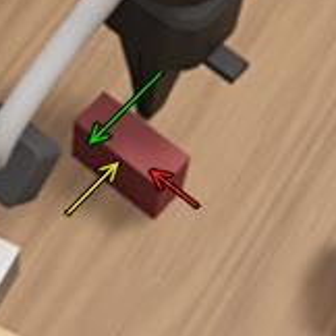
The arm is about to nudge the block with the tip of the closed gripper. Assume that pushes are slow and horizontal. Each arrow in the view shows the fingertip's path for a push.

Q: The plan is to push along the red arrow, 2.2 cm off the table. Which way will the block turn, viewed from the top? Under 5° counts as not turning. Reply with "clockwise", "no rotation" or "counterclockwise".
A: no rotation
